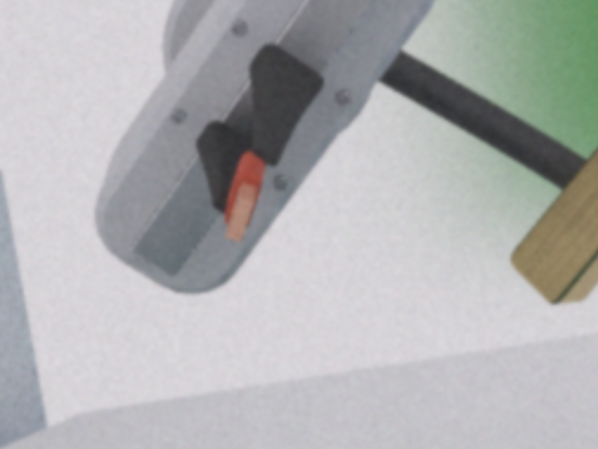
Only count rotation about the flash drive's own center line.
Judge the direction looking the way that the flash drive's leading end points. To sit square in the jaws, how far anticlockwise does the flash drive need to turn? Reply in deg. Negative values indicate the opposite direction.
16

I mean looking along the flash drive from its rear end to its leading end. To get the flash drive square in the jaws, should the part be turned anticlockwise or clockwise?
Anticlockwise

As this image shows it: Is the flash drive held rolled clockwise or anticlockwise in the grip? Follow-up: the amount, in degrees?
16° anticlockwise

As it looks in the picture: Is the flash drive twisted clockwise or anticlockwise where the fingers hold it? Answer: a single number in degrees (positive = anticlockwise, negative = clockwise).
16
